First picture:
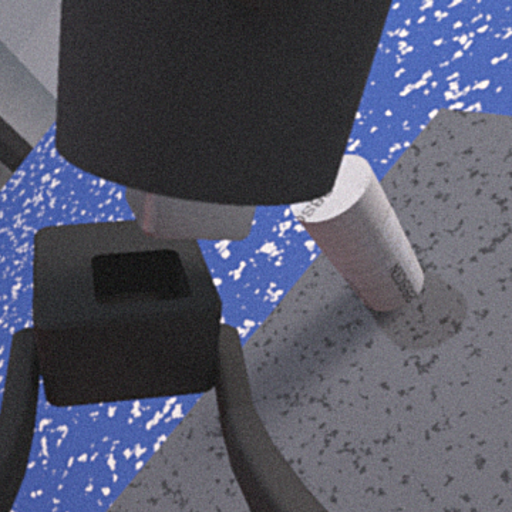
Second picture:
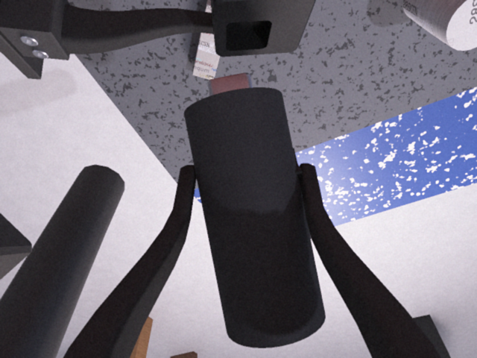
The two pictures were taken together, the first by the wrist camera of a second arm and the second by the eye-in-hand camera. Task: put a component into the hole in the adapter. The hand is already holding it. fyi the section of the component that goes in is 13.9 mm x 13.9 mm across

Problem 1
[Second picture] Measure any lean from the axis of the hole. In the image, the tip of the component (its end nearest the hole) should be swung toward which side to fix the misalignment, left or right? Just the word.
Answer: right
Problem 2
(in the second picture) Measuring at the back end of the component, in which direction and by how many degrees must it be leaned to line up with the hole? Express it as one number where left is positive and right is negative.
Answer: +4°
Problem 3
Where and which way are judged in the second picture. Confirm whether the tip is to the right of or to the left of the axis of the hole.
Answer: Left
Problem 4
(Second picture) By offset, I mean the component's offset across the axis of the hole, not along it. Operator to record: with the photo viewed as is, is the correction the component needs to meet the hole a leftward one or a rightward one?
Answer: Rightward
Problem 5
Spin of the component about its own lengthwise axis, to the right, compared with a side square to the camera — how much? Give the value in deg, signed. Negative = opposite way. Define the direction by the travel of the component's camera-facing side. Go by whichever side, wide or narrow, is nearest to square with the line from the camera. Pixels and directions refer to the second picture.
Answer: 2
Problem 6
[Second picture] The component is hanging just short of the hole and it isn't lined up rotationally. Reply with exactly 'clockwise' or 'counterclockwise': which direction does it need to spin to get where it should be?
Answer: clockwise
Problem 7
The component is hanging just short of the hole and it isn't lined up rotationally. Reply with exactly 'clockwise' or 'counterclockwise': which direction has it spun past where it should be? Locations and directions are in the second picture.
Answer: counterclockwise
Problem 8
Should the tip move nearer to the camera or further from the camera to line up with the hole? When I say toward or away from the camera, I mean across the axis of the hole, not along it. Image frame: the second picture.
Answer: Nearer
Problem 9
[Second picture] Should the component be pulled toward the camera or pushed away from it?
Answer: pulled
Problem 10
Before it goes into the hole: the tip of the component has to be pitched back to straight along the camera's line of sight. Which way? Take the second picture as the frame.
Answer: Away from the lens
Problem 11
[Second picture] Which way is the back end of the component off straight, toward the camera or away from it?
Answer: Away from the camera, by 9°.
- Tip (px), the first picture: x=184, y=218
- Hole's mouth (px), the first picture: x=139, y=275
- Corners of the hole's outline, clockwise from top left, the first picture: x=89, y=255, x=177, y=248, x=194, y=297, x=96, y=306
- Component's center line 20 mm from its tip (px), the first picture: x=214, y=47
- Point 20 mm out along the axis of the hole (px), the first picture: x=137, y=145
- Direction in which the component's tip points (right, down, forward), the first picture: [-0.12, 0.82, 0.55]
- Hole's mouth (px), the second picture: x=247, y=36
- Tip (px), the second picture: x=228, y=82
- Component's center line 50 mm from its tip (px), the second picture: x=257, y=231
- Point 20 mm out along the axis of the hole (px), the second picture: x=255, y=94
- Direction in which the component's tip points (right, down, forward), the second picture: [-0.19, -0.98, 0.00]
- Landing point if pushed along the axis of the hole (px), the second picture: x=224, y=47
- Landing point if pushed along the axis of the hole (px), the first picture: x=181, y=300
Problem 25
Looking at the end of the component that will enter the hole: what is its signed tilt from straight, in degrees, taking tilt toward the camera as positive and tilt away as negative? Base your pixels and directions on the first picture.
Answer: 7°
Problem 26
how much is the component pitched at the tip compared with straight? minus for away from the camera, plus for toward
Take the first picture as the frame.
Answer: +7°
